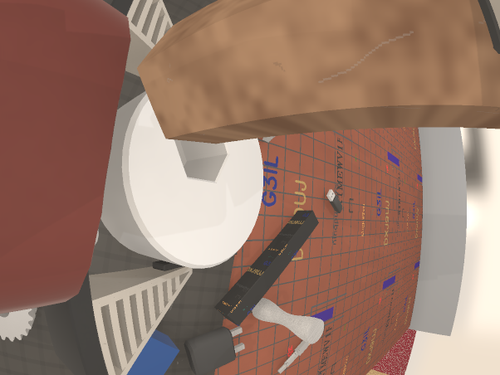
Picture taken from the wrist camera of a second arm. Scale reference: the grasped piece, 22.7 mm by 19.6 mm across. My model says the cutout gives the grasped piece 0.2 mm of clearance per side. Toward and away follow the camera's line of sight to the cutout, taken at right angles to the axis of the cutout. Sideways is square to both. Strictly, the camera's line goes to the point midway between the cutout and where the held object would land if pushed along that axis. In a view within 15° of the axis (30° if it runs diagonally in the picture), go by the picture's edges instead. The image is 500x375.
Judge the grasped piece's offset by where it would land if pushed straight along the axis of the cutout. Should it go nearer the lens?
No
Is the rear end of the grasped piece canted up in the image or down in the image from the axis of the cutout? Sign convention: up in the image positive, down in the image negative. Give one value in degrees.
-2
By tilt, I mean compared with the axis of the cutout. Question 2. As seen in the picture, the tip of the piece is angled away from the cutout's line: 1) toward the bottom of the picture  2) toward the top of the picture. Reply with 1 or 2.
2
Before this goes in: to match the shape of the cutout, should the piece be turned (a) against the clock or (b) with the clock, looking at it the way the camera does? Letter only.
b
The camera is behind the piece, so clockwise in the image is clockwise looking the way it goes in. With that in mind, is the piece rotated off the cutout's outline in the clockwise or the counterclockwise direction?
It's rotated off in the counterclockwise direction.
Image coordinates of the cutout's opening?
(204, 146)
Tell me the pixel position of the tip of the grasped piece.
(191, 86)
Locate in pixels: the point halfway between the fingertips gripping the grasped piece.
(447, 42)
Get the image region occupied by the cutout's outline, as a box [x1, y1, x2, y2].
[176, 111, 227, 180]
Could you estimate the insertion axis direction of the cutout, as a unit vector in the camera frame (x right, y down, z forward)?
[-0.86, 0.03, 0.50]
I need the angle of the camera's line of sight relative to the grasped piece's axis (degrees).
47 deg
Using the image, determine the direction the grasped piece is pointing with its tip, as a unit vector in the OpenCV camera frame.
[-0.87, -0.02, 0.49]
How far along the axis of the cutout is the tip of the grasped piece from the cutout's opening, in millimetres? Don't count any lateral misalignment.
21.4 mm
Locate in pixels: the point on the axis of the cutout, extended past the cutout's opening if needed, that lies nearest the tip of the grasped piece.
(267, 133)
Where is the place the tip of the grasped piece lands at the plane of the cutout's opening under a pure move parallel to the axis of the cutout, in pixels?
(130, 117)
